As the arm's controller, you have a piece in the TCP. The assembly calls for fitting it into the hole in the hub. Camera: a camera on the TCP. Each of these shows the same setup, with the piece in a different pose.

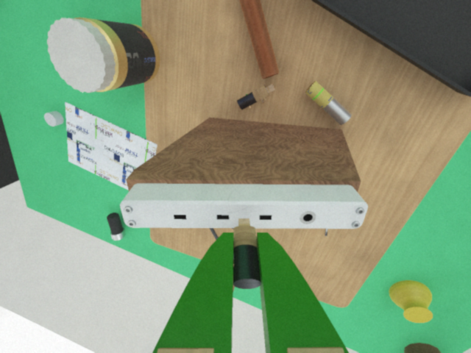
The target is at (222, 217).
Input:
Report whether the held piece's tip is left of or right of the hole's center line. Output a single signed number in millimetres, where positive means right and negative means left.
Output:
12.5

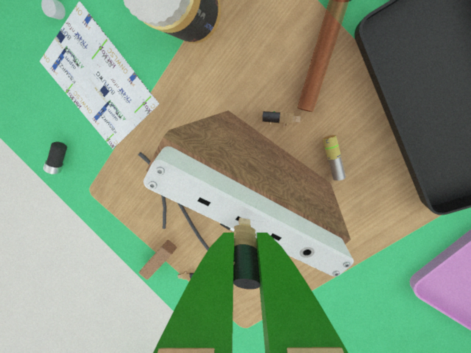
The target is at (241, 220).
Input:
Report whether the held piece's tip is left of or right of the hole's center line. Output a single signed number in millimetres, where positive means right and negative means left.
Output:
1.7
